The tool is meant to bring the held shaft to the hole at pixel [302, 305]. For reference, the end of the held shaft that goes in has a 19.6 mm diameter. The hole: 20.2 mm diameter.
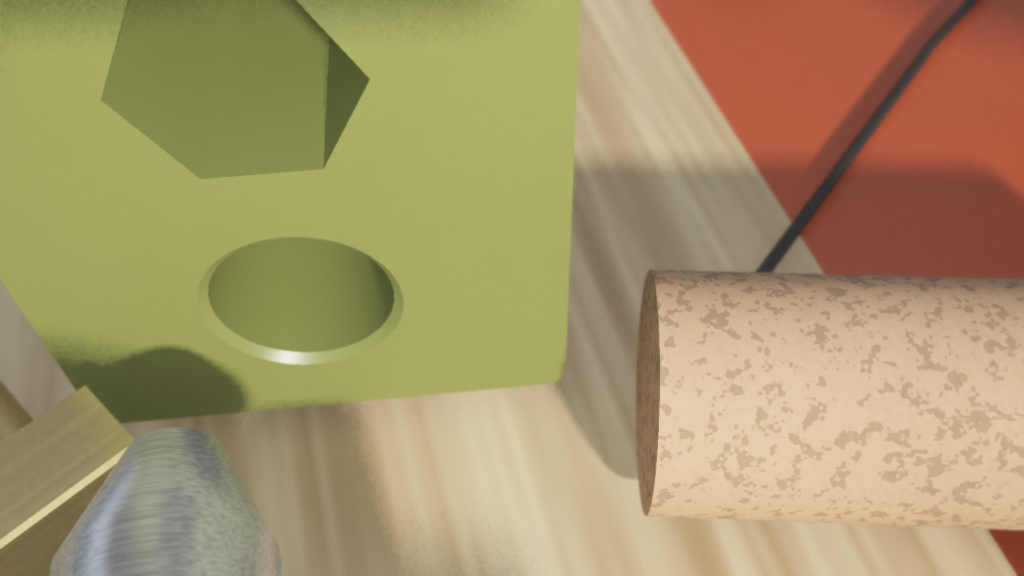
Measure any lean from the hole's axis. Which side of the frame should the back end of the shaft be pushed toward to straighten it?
Left
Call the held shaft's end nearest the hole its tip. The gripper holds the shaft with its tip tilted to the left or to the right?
The tip is tilted to the left.
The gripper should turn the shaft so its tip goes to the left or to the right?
So the tip goes to the right.
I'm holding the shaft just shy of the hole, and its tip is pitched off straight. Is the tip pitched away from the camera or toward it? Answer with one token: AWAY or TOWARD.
AWAY
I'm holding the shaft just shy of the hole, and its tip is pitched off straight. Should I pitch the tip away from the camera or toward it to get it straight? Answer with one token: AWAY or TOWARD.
TOWARD
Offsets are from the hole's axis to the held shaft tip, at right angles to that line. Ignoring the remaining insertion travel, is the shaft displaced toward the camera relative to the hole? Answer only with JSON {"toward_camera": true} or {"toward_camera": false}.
{"toward_camera": false}
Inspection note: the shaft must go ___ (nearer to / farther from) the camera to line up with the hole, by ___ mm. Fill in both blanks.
Nearer to, 4 mm
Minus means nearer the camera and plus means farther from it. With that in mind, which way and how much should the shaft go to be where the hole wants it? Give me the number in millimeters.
-4 mm
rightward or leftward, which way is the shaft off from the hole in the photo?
leftward
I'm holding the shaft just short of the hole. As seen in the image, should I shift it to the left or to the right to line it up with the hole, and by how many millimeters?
To the right, 11 mm
